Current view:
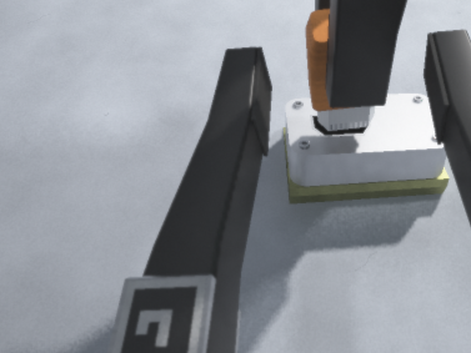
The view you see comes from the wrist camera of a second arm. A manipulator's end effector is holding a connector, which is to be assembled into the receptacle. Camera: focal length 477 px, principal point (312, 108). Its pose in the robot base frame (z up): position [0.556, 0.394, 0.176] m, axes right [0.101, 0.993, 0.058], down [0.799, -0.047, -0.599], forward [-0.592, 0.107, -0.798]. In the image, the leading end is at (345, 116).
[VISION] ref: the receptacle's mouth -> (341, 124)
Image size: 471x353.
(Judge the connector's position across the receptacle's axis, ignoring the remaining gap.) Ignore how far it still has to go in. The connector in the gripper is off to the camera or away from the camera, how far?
To the camera, 6 mm.

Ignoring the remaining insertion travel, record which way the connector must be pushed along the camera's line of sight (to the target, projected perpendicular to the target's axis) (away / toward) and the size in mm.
Away, 6 mm

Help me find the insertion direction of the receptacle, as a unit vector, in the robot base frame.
[0.29, 0.00, -0.96]

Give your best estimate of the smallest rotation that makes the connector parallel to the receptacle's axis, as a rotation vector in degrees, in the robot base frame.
[-5, -15, -1]

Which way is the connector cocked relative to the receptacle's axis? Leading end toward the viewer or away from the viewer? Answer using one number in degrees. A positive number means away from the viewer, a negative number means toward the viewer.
16

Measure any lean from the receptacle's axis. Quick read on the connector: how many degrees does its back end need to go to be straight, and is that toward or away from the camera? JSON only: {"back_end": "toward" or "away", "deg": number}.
{"back_end": "away", "deg": 16}

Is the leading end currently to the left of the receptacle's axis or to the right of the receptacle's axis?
right

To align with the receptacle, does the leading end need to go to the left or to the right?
left

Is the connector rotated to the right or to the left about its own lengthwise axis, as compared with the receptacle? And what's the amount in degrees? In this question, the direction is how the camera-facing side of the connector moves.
0 degrees

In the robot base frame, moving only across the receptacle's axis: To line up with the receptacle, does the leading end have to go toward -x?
yes
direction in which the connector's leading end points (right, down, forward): [0.03, 0.62, 0.79]

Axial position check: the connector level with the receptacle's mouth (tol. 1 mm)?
no
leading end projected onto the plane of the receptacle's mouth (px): (344, 134)
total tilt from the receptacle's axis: 16 degrees
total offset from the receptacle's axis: 6 mm
